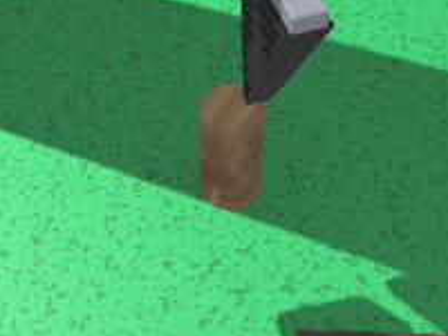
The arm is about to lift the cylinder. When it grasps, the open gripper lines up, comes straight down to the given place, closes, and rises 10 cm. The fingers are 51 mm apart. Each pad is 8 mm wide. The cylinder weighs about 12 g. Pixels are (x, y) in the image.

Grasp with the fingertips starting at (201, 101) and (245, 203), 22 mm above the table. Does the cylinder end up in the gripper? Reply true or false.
true
